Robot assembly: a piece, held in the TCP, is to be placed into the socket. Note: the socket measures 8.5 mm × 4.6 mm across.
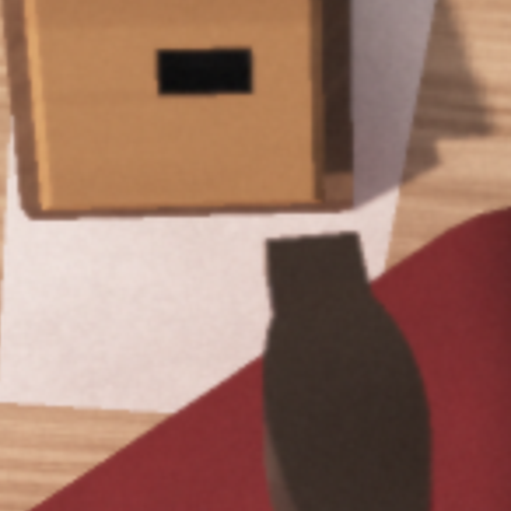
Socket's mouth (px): [204, 72]
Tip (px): [311, 251]
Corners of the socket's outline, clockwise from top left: [156, 50], [251, 48], [252, 93], [158, 95]
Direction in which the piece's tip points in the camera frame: [-0.15, -0.54, 0.83]

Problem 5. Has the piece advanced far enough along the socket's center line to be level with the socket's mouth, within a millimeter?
No
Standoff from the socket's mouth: 30.0 mm
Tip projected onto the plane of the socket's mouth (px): [307, 73]

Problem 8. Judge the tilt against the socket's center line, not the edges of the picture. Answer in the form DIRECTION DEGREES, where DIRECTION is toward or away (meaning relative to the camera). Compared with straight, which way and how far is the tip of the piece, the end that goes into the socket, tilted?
toward 7

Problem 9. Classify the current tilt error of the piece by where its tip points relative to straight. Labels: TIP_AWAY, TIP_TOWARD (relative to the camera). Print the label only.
TIP_TOWARD

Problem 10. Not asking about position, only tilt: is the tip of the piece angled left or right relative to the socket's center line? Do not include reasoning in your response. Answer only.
Left

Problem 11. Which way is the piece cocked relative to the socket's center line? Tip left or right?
Left
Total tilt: 9°
